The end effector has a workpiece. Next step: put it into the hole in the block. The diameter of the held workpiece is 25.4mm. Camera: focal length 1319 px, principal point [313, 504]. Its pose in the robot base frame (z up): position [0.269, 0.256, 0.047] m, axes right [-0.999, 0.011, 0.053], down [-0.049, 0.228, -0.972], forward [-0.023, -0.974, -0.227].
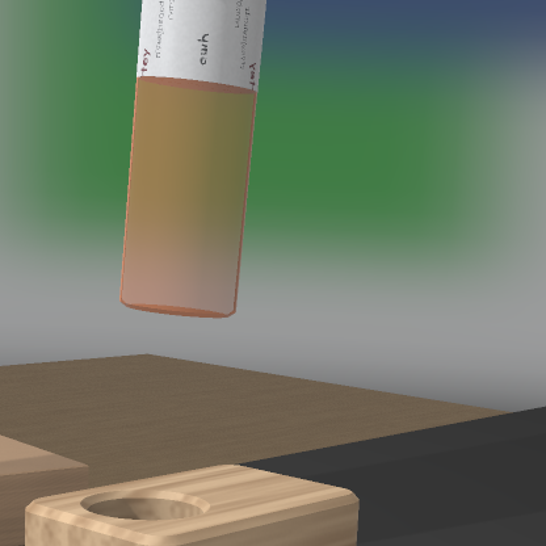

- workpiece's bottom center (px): [177, 310]
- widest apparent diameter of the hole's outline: 116 px
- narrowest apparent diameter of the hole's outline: 27 px
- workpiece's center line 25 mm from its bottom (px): [187, 193]
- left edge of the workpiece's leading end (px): [124, 305]
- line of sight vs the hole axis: 77 degrees
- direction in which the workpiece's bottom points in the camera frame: [-0.11, 0.97, 0.22]
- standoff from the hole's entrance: 44 mm
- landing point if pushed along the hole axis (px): [171, 508]
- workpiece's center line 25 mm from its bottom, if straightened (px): [181, 193]
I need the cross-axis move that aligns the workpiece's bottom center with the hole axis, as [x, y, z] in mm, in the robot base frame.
[6.2, -2.7, 0.0]
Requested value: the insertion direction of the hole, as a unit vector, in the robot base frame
[0.00, 0.00, -1.00]
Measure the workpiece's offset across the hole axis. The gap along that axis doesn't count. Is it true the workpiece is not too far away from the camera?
Yes
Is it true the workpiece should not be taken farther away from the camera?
No
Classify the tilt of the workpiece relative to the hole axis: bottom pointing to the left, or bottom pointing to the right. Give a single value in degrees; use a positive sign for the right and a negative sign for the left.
-3
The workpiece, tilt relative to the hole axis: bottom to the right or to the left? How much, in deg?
left, 3 degrees
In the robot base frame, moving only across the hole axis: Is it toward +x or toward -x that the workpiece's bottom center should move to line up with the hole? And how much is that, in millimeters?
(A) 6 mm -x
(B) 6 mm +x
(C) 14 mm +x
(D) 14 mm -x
B
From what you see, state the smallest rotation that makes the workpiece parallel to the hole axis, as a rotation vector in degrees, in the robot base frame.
[-1, 3, 0]
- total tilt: 3 degrees
